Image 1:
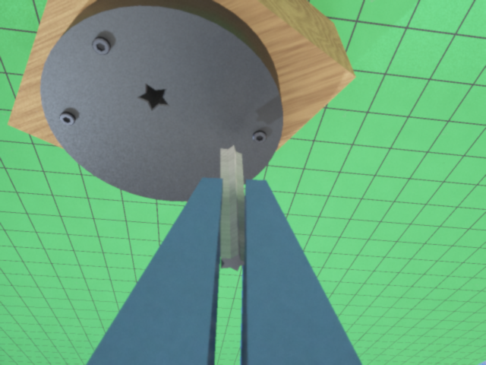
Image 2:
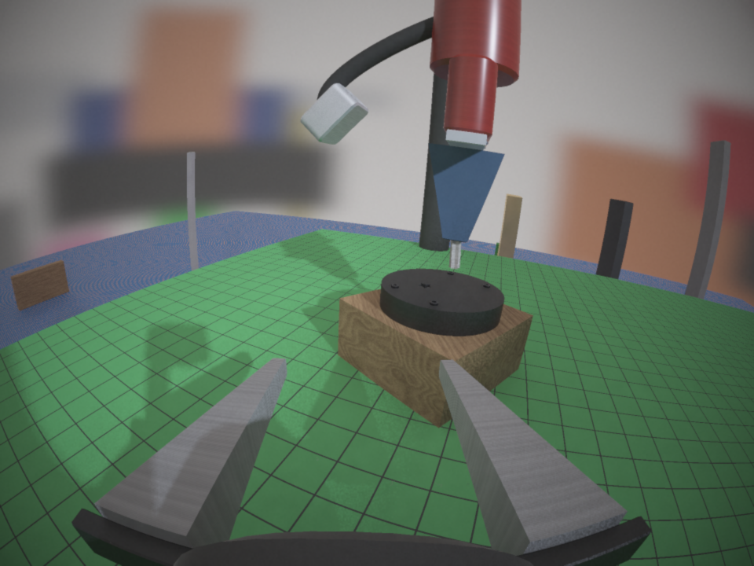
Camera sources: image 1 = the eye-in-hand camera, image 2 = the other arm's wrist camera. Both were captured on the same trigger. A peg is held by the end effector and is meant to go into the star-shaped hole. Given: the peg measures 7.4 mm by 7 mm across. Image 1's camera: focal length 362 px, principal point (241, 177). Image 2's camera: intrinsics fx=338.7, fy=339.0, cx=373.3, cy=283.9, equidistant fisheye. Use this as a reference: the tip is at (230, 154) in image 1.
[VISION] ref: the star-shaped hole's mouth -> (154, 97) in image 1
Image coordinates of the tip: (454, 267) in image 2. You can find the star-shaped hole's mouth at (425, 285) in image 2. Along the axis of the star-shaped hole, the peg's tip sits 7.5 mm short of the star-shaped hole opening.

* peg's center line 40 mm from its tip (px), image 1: (233, 253)
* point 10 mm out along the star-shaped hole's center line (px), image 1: (148, 117)
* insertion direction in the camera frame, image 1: [0.00, -0.72, 0.69]
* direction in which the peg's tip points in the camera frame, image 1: [-0.04, -0.67, 0.74]
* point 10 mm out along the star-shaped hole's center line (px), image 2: (427, 270)
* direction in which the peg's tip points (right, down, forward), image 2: [-0.01, 0.96, 0.28]
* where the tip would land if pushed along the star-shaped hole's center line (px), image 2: (452, 278)
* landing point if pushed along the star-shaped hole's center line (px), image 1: (230, 139)
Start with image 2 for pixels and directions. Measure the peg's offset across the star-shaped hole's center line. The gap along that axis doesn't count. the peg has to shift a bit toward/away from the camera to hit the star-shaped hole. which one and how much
toward, 23 mm
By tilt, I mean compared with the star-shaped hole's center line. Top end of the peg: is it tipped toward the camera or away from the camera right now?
away
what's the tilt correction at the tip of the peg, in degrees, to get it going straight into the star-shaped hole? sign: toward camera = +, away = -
-2.5°
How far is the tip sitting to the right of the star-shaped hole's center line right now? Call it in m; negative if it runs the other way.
0.017
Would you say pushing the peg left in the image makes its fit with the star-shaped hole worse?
No
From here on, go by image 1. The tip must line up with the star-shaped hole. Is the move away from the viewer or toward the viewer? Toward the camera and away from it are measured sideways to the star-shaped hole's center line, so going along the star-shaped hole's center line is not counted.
toward
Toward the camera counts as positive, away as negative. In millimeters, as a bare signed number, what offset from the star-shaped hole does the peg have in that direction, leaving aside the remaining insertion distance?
-12
